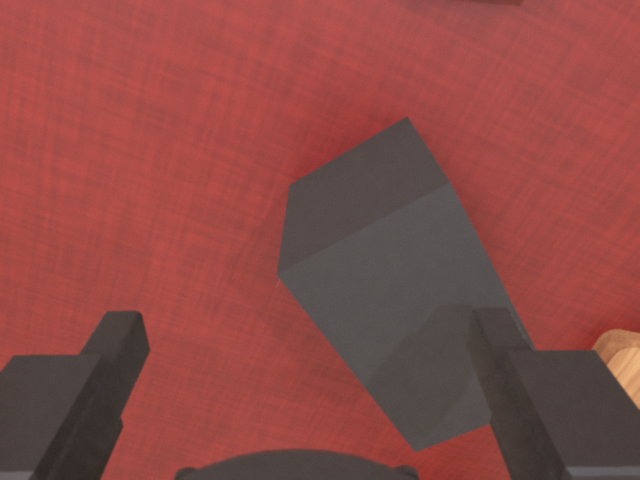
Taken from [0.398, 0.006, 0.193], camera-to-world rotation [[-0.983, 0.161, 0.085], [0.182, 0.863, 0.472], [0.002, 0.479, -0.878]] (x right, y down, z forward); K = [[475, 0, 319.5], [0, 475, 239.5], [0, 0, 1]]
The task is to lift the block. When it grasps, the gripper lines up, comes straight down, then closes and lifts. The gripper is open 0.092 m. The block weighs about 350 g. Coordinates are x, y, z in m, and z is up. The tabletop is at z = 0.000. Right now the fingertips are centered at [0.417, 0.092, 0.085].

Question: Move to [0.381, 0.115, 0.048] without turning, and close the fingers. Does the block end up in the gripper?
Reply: Yes.

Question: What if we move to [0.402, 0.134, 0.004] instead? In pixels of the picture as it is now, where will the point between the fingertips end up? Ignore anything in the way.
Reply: [359, 283]

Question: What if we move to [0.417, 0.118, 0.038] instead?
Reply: [322, 302]

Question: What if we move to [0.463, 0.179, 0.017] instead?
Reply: [253, 388]
